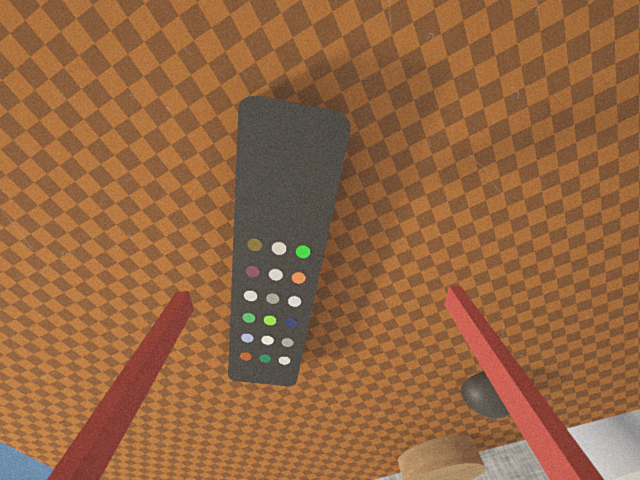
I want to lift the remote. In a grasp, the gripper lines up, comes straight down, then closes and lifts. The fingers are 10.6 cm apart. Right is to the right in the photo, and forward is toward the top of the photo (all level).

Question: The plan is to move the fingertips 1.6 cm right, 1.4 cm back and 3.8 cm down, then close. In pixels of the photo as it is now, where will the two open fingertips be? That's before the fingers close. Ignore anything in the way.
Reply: (253, 273) and (441, 269)

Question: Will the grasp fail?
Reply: Yes.

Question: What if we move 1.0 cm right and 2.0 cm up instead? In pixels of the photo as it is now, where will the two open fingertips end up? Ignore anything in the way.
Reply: (198, 333) and (494, 328)

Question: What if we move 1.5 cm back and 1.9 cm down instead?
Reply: (212, 297) and (424, 293)

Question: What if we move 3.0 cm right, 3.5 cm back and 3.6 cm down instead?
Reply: (278, 305) and (458, 301)

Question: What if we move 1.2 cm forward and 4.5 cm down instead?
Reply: (219, 225) and (416, 222)
